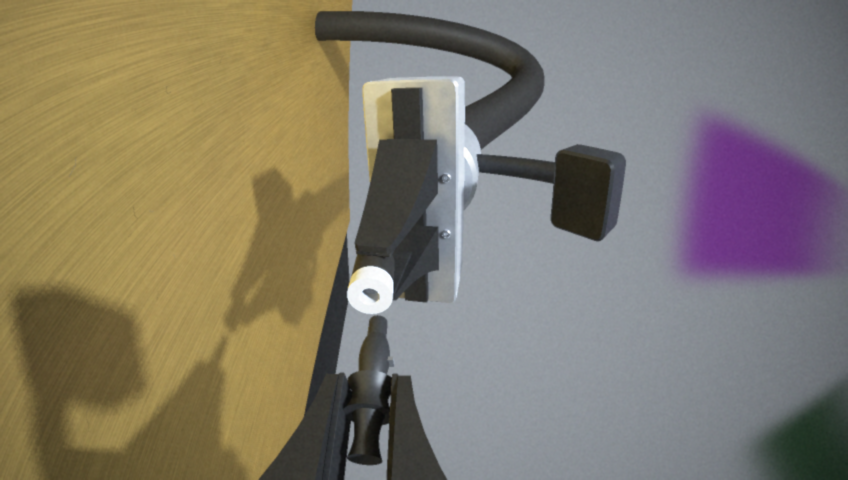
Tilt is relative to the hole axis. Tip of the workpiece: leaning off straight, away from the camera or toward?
Toward

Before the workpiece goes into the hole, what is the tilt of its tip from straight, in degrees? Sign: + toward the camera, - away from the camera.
+6°

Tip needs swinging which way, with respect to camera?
Away from the camera.

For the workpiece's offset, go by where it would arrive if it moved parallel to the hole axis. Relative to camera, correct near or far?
Far

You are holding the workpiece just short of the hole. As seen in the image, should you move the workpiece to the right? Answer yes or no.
No

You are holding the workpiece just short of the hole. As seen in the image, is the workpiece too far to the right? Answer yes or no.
Yes
